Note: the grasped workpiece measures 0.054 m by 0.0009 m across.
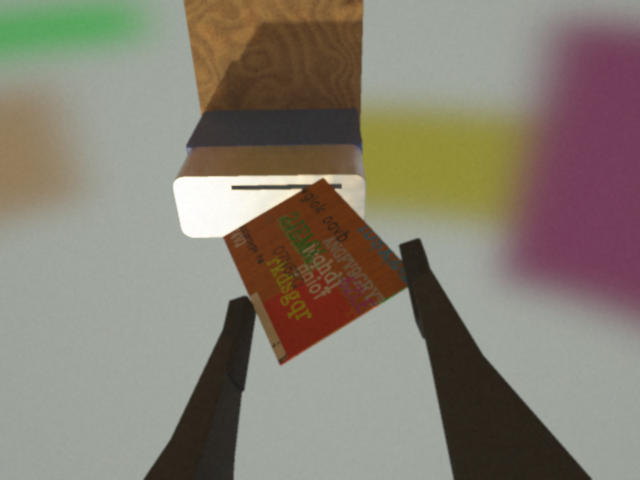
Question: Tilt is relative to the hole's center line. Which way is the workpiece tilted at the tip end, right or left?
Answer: Left

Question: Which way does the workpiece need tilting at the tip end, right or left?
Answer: Right

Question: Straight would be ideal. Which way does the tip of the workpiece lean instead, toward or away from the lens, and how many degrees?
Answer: Away from the lens, 5.7°

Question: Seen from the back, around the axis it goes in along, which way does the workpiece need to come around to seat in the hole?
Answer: Clockwise

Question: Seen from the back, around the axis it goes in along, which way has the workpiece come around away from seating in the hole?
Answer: Counterclockwise

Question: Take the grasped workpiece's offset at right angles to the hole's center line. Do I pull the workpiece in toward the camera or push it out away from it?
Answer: Push it out away from the camera, 2.0 mm.

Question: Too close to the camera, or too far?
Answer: Too close.

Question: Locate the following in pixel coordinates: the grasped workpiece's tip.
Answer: x=273, y=207

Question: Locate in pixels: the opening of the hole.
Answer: x=286, y=187

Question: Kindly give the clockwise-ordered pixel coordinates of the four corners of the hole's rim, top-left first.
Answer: x=230, y=185, x=342, y=183, x=342, y=188, x=231, y=190

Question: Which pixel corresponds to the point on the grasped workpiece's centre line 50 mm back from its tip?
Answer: x=311, y=264

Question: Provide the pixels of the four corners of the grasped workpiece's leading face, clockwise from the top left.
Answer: x=224, y=234, x=320, y=178, x=321, y=180, x=225, y=236

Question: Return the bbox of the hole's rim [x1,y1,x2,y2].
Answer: [230, 183, 342, 190]

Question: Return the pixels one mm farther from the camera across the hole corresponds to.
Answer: 1.7

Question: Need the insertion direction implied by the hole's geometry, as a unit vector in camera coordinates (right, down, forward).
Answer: [0.00, -0.56, 0.83]

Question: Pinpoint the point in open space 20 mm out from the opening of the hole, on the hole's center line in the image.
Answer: x=284, y=207

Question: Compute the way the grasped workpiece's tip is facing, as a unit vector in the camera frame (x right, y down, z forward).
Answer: [-0.37, -0.49, 0.79]

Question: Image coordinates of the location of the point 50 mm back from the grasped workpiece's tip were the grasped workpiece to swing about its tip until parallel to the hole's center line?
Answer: x=263, y=273

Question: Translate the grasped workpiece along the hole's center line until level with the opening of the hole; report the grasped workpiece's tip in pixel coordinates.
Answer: x=277, y=182
